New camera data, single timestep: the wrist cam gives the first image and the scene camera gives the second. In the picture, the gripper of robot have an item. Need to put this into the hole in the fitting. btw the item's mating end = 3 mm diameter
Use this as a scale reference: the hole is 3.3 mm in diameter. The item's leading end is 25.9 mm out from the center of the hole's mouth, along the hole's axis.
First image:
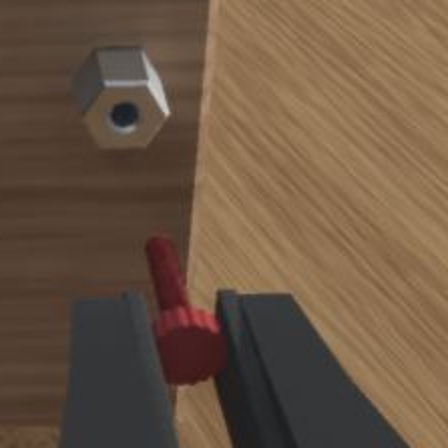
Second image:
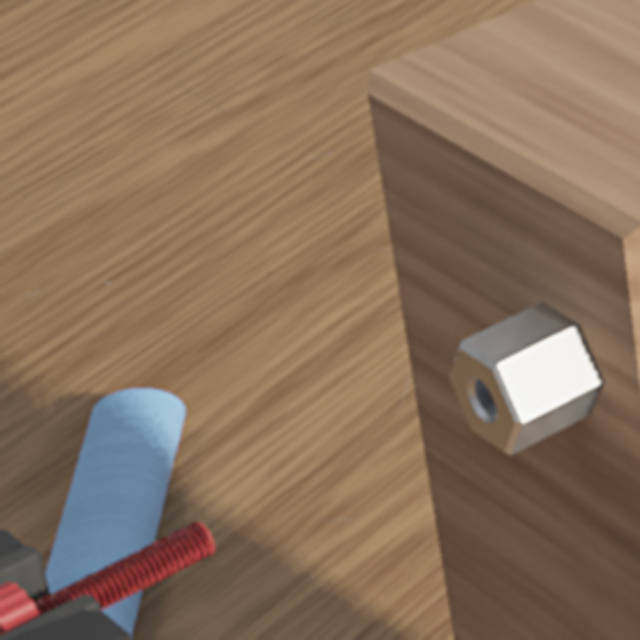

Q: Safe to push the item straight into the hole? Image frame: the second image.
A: Yes. It's lined up and straight, so guide it straight in.
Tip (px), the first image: [158, 246]
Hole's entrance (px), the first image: [125, 117]
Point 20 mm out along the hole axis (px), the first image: [150, 214]
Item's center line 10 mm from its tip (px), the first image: [174, 305]
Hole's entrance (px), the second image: [482, 400]
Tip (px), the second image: [204, 537]
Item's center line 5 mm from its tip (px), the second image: [147, 566]
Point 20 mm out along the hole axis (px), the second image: [271, 505]
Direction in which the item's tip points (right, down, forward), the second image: [0.74, -0.36, 0.56]
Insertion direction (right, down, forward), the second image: [0.75, -0.36, 0.56]
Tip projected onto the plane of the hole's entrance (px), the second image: [482, 399]
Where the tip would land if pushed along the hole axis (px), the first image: [125, 116]
